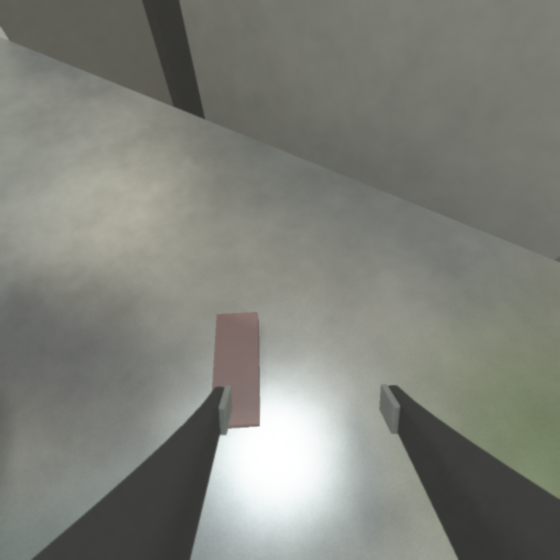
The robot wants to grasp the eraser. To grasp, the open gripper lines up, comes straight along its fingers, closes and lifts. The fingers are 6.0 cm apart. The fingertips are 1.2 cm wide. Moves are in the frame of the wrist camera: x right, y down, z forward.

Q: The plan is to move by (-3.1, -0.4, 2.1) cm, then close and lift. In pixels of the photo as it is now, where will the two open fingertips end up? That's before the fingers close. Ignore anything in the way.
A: (173, 371) and (299, 370)

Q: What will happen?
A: The fingers miss it, and close on air.

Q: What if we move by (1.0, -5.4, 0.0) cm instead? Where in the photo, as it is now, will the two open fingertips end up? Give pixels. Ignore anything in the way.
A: (257, 264) and (405, 262)

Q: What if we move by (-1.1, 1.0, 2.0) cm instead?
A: (216, 402) and (343, 401)

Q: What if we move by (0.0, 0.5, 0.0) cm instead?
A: (232, 409) and (379, 408)
